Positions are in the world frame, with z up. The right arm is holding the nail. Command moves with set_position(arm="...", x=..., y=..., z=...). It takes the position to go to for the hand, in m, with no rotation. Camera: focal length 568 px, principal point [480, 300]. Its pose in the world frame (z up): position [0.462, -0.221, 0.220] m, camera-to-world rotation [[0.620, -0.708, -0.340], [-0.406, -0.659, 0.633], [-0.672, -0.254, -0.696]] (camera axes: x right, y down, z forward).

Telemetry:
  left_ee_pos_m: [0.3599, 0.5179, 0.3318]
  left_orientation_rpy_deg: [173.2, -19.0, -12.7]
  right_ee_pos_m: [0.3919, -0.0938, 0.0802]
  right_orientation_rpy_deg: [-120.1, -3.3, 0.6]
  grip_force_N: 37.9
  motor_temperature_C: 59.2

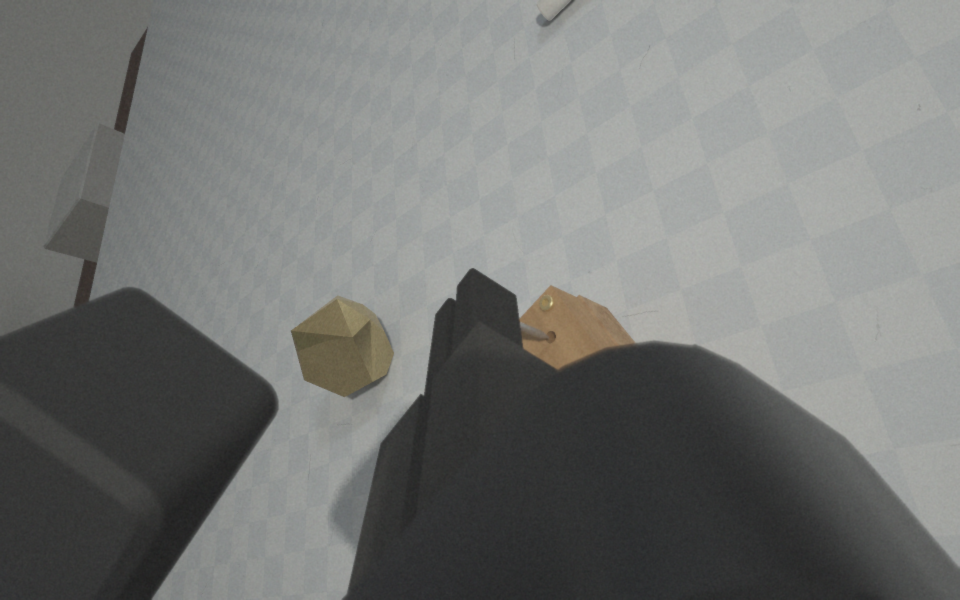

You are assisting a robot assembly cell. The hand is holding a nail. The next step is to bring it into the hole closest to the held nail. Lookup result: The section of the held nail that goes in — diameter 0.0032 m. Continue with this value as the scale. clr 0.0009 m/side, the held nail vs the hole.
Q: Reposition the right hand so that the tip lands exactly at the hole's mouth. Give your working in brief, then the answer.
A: Now at [0.3919, -0.0938, 0.0802]
Move by [0.0000, 0.0010, -0.0020]
x: 0.3919 + 0.0000 = 0.3919
y: -0.0938 + 0.0010 = -0.0928
z: 0.0802 - 0.0020 = 0.0782
So: set_position(arm="right", x=0.3919, y=-0.0928, z=0.0782)
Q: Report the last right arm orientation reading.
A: [-120.1, -3.3, 0.6]
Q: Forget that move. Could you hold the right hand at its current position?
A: set_position(arm="right", x=0.3919, y=-0.0938, z=0.0802)
